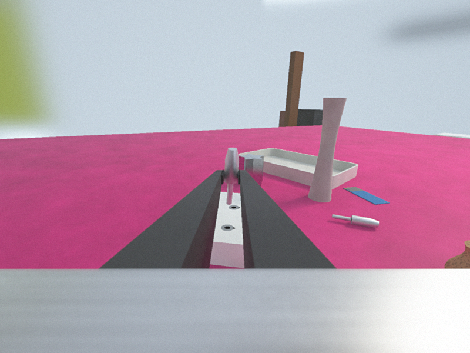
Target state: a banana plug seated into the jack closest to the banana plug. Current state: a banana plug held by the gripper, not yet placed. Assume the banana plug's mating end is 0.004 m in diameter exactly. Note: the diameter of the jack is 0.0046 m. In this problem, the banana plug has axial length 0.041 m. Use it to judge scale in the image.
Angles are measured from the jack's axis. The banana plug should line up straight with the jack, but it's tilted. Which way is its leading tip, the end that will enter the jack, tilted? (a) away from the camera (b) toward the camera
a
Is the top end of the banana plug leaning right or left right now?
Right
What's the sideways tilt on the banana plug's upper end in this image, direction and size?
Right, 2.5°
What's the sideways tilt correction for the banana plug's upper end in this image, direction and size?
Left, 2.5°
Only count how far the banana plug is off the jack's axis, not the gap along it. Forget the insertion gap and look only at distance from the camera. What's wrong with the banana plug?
Too close to the camera.
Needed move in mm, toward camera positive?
-6.1 mm
